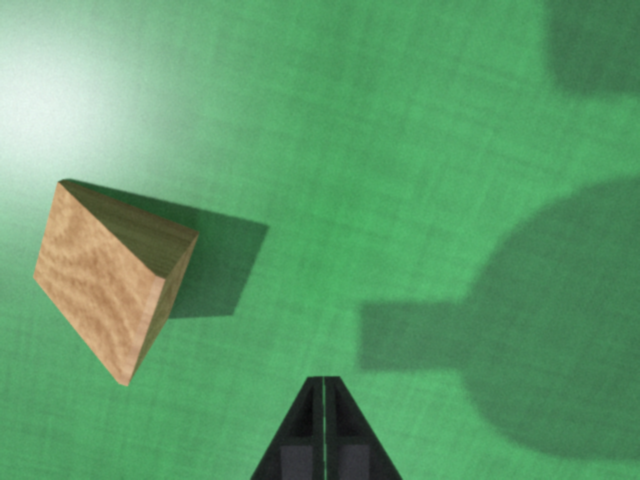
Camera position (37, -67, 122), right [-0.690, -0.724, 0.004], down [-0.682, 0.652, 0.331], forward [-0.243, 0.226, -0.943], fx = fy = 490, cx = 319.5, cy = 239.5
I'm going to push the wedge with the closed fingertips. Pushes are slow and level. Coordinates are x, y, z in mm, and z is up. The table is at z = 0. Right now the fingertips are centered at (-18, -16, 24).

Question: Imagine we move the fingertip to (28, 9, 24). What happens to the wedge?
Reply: It slides, and turns clockwise by about 30° (seen from above).

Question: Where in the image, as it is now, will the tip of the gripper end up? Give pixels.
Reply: (104, 344)

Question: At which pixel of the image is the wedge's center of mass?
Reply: (120, 275)

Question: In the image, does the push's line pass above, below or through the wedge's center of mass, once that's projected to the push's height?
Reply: Below it

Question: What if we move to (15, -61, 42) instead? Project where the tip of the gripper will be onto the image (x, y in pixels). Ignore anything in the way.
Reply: (380, 195)
